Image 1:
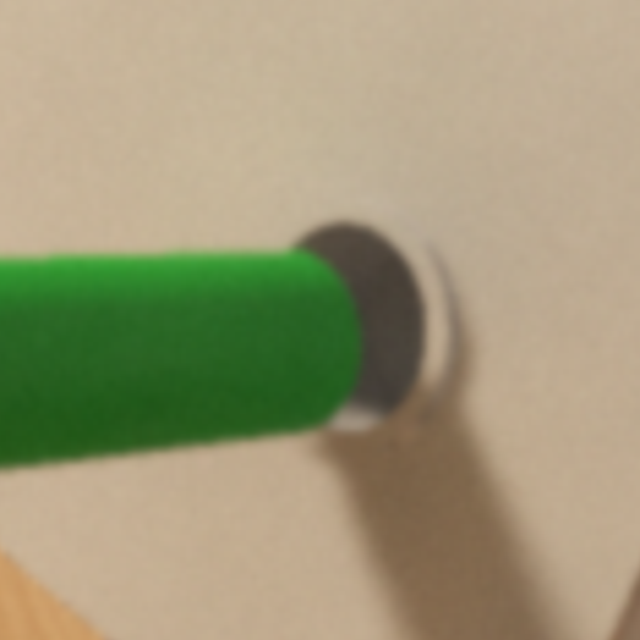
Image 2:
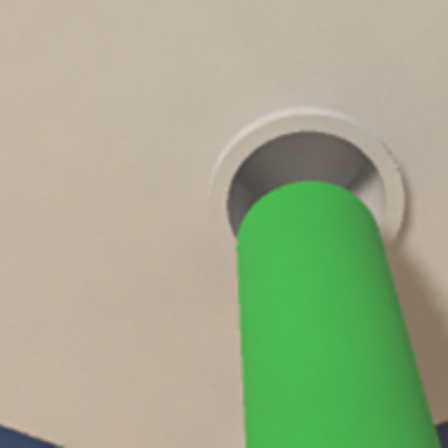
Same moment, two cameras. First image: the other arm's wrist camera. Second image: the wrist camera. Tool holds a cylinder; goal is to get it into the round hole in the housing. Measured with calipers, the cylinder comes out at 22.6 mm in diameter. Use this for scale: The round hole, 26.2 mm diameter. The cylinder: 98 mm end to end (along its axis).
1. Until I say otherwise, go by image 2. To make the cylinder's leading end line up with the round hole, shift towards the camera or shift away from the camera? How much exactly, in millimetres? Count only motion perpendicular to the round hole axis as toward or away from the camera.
1.5 mm towards
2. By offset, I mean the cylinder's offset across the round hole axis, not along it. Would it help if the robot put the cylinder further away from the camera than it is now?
No
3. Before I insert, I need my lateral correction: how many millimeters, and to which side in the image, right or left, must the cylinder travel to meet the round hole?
0.7 mm, right
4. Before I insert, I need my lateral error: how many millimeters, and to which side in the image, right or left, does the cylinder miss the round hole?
0.7 mm, left
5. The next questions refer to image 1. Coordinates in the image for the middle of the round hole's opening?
(343, 326)
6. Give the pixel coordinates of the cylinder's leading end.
(295, 342)
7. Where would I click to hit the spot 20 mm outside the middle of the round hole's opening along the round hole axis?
(239, 333)
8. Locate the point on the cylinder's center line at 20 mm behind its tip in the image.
(185, 350)
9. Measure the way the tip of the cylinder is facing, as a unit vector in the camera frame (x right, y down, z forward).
[0.57, -0.03, 0.82]
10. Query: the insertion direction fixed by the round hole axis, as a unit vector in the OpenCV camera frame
[0.57, -0.03, 0.82]
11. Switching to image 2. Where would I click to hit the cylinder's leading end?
(308, 243)
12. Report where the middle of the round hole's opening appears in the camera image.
(306, 204)
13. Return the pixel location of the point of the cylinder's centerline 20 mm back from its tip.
(320, 322)
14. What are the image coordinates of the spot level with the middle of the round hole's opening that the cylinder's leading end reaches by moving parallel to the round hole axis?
(303, 213)
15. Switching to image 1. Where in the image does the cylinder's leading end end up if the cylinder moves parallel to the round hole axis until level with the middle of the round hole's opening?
(340, 338)
